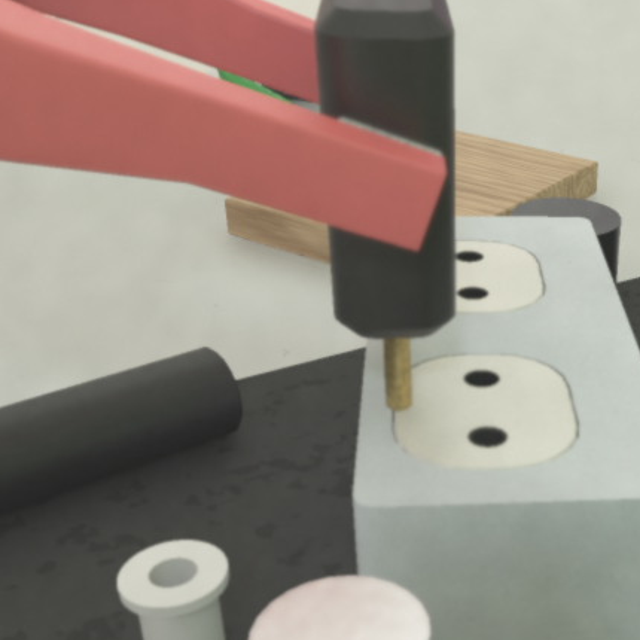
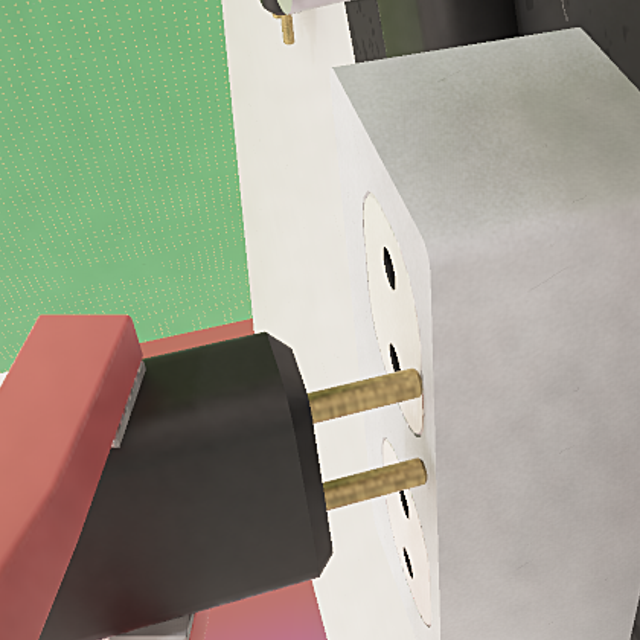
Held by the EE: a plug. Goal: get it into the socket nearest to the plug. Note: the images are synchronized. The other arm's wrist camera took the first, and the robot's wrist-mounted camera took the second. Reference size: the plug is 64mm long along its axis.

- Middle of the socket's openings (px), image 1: (484, 406)
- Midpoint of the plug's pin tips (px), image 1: (398, 378)
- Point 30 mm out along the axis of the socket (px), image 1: (486, 238)
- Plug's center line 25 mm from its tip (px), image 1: (393, 243)
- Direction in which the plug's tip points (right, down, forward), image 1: [-0.05, 0.86, 0.50]
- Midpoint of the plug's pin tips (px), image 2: (422, 427)
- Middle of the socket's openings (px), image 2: (392, 317)
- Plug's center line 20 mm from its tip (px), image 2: (290, 461)
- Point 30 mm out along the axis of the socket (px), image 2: (193, 362)
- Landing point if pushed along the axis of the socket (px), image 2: (423, 427)
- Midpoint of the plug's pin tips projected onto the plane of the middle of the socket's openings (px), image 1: (398, 378)
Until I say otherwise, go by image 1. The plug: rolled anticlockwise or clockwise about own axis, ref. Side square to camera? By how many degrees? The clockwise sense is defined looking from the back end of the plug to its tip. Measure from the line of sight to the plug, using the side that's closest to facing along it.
0 deg
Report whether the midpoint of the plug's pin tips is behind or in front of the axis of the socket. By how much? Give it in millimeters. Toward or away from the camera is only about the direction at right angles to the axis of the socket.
Behind, 9.7 mm
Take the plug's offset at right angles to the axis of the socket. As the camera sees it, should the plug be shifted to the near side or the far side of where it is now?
the near side
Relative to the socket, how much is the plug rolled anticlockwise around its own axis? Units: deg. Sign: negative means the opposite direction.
2
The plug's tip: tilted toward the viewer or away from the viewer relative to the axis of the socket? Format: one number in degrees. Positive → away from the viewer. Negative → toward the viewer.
0
